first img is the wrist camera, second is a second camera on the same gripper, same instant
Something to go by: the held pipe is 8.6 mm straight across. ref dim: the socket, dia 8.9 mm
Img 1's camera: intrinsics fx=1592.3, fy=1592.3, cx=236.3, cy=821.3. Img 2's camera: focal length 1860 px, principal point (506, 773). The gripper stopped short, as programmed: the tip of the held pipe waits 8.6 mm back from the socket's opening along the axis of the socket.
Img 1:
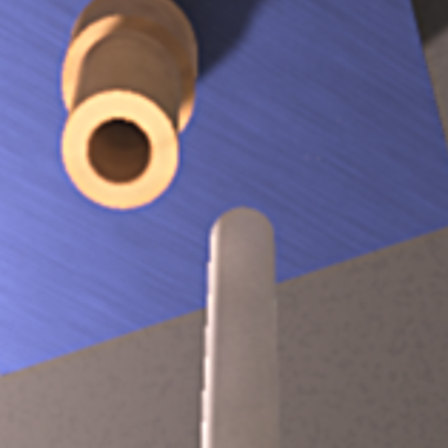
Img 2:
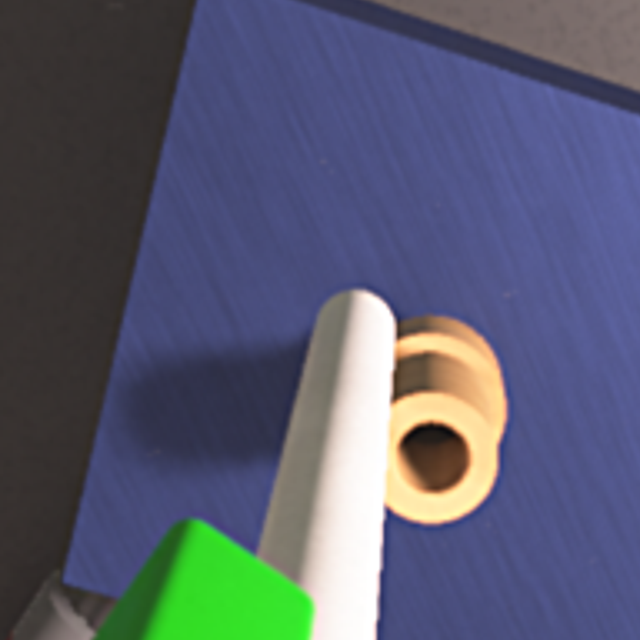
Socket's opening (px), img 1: (120, 151)
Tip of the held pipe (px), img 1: (243, 238)
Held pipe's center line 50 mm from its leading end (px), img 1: (241, 420)
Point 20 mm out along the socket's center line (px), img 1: (111, 211)
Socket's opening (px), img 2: (431, 458)
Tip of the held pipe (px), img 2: (354, 329)
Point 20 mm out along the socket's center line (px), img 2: (432, 504)
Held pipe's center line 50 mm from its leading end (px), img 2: (336, 447)
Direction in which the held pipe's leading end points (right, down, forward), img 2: [-0.04, -0.42, 0.91]
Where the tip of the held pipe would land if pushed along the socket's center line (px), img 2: (357, 315)
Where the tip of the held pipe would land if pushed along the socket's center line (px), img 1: (242, 212)
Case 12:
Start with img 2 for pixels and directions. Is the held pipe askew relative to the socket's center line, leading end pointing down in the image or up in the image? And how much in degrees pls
Up, 1°
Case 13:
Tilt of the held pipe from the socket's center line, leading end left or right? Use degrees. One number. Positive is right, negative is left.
0
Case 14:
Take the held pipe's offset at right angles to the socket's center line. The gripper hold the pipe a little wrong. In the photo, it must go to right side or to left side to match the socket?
Right side
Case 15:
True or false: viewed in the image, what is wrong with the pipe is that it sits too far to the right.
False
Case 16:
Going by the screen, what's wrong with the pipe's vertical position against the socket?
It's high
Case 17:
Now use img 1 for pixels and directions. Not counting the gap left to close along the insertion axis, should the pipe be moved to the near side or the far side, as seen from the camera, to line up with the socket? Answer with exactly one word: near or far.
near
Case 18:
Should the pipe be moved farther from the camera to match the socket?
No
